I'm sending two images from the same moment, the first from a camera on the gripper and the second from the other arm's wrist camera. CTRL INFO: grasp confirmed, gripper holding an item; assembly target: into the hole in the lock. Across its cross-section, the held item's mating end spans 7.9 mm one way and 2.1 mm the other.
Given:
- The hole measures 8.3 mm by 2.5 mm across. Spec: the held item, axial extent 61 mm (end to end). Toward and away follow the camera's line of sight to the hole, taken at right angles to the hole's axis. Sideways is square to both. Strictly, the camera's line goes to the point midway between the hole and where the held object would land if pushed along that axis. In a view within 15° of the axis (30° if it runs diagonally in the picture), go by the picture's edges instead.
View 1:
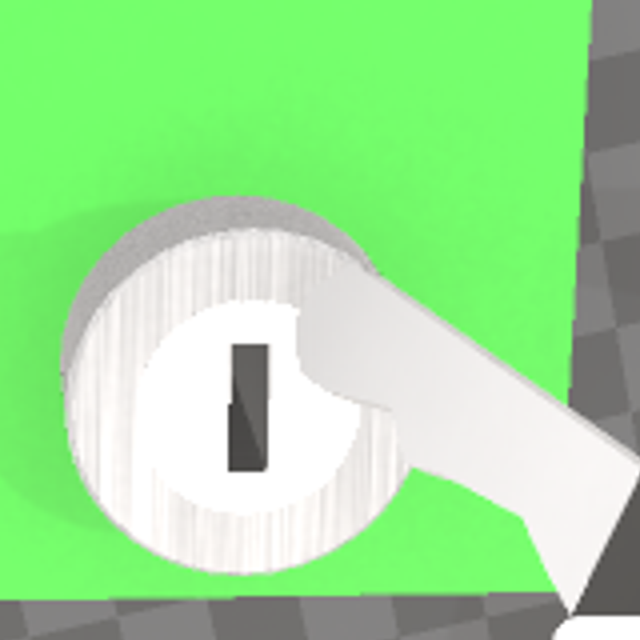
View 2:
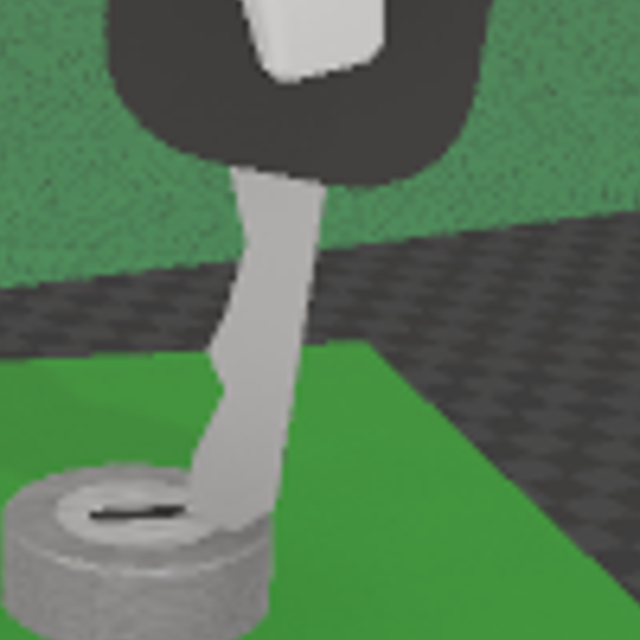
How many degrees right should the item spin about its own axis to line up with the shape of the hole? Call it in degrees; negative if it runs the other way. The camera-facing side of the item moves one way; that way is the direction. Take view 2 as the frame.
27
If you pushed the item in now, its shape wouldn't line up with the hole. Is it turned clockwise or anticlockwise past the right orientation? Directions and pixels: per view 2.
It's turned clockwise past it.
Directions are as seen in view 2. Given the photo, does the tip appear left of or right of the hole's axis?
Right
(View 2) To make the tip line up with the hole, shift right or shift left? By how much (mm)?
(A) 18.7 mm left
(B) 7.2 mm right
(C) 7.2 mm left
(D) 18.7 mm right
C
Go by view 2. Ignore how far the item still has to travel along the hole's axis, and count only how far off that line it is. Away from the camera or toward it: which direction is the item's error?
Toward the camera.
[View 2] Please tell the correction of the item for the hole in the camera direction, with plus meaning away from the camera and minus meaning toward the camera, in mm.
+2.0 mm
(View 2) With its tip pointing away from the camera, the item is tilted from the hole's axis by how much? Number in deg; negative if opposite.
13
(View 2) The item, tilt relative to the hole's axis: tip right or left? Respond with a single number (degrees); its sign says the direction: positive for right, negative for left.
-4
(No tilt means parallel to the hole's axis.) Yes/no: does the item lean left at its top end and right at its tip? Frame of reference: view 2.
no
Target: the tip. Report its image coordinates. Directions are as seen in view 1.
[316, 311]
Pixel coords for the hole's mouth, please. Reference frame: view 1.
[248, 407]
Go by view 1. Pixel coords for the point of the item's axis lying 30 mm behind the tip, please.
[586, 529]
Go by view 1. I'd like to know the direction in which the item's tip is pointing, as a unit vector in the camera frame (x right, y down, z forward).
[-0.29, -0.14, 0.95]
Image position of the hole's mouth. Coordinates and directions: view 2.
[138, 513]
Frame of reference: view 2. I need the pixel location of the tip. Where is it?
[224, 521]
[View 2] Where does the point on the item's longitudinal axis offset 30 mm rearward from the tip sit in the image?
[270, 204]
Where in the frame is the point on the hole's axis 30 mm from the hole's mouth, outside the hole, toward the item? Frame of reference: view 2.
[150, 166]
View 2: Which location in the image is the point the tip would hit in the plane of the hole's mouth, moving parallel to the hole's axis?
[224, 526]
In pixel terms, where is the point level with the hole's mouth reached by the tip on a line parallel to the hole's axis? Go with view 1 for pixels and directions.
[314, 308]
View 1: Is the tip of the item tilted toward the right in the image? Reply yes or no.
no
